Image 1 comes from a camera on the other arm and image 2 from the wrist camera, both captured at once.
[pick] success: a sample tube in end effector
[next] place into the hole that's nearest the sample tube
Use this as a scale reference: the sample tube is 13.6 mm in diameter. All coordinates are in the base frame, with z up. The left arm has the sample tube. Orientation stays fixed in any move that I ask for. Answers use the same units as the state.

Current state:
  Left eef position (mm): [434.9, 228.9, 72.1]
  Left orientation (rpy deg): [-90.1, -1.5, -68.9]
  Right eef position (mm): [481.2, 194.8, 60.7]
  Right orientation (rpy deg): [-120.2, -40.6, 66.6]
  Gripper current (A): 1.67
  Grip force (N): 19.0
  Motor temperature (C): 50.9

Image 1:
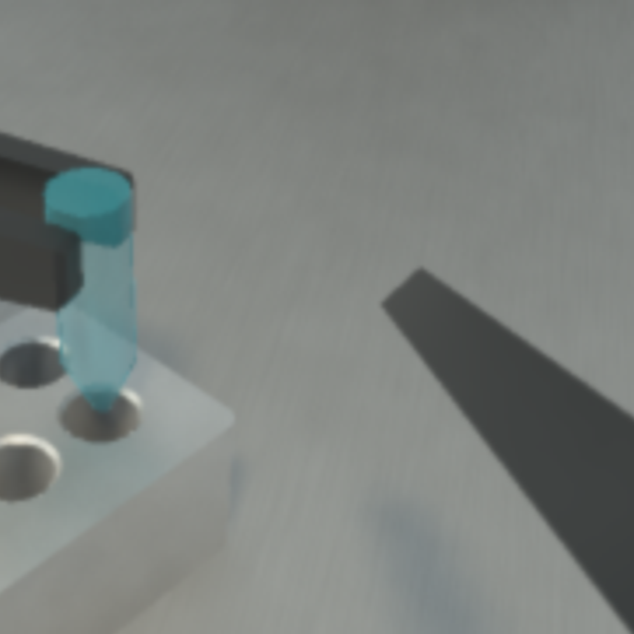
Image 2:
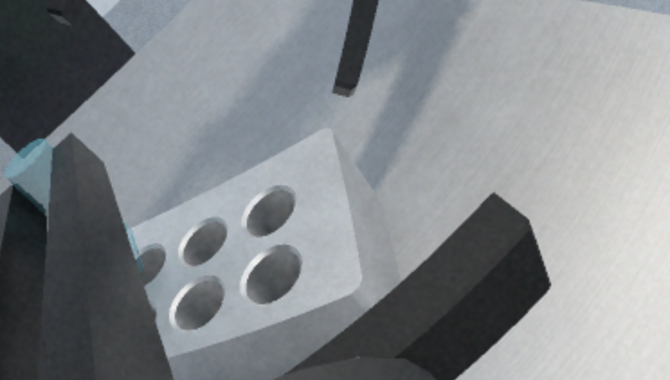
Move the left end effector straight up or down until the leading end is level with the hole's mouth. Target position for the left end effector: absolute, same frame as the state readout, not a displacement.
[434.9, 228.9, 71.9]

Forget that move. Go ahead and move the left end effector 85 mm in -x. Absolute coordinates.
[349.9, 228.9, 72.1]
